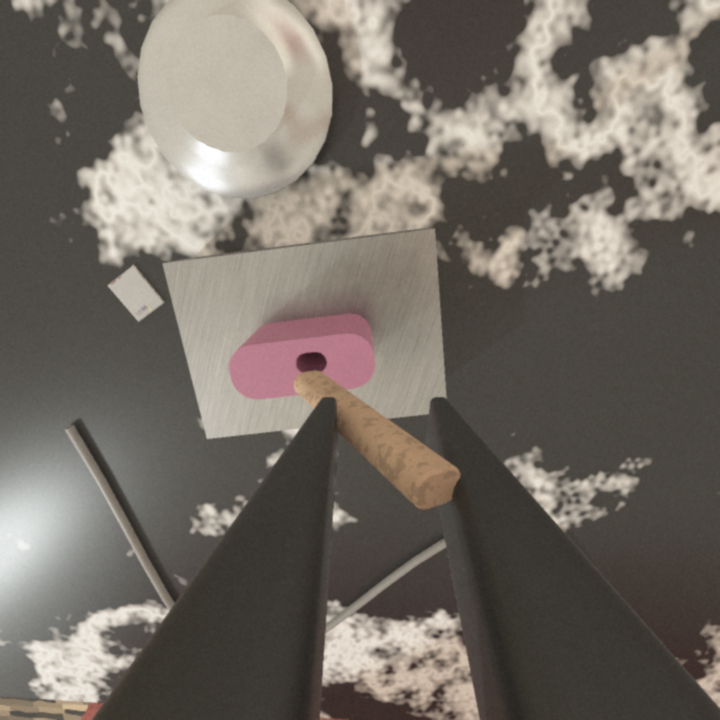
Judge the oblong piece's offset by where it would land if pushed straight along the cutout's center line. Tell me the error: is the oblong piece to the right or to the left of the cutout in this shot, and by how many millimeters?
To the right, 2 millimeters
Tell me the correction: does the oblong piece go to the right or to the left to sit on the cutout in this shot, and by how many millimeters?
To the left, 2 millimeters
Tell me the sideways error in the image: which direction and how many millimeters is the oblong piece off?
Right, 2 mm
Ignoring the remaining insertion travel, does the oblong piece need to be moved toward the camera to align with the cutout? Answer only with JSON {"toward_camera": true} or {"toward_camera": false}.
{"toward_camera": false}
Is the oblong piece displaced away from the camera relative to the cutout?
No
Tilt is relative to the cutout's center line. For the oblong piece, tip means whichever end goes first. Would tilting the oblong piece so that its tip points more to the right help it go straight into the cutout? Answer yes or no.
yes
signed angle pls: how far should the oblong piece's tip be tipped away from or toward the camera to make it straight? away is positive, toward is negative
-11°
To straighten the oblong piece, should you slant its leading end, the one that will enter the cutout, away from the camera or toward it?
toward
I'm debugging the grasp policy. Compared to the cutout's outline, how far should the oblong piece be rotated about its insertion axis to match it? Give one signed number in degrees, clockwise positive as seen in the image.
-7°
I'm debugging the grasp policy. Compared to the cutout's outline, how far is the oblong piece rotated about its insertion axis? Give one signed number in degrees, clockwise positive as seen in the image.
7°
